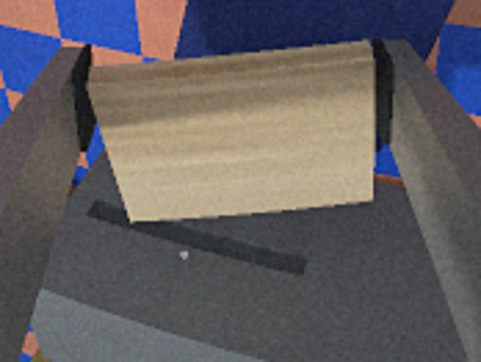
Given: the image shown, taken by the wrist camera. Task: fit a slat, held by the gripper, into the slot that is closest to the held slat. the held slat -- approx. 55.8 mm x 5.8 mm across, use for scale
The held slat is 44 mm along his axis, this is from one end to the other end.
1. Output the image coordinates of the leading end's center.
(250, 204)
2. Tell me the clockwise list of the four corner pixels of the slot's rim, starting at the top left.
(96, 198), (309, 256), (302, 276), (85, 215)
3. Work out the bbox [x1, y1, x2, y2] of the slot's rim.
[85, 198, 309, 276]
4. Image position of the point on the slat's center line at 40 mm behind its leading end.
(230, 78)
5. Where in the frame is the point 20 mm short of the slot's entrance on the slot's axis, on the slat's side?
(188, 182)
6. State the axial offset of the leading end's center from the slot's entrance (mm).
13 mm
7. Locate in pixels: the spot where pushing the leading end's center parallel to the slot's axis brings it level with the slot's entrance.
(251, 239)
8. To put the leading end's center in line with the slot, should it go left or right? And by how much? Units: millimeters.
left, 14 mm
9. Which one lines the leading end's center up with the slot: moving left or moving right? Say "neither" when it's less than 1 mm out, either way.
left
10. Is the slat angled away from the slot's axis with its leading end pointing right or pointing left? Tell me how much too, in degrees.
right, 5°
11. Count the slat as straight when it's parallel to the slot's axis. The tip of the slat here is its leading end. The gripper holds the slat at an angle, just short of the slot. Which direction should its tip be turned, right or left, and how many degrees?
Left, 5 degrees
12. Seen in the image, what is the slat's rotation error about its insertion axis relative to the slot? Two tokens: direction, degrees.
anticlockwise 21
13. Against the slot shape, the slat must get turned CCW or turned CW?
CW
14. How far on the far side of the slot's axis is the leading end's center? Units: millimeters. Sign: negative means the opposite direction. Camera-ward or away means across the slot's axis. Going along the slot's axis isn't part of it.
-1
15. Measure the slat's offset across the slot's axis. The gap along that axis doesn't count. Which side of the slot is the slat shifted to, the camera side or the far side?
The camera side, 1 mm.
